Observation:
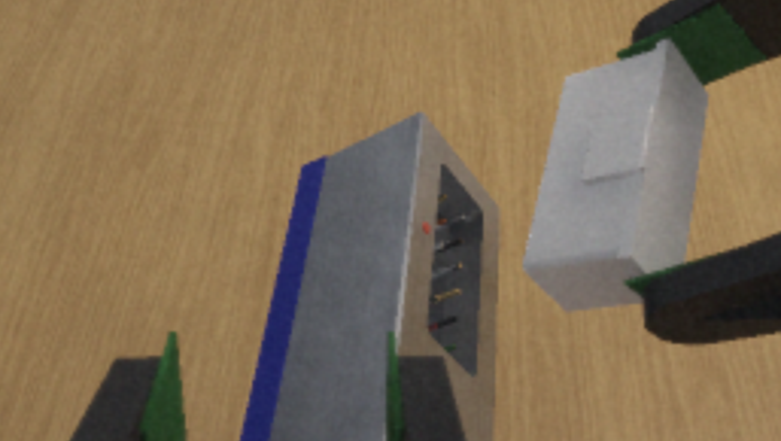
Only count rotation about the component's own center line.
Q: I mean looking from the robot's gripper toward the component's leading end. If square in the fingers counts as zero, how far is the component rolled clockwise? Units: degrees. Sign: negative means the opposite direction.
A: 7

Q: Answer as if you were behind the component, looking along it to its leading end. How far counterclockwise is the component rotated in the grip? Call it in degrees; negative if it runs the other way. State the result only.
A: -7

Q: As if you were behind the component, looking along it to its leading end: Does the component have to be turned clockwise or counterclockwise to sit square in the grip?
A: Counterclockwise

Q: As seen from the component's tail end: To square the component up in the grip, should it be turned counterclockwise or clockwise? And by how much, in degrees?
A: Counterclockwise, 7°
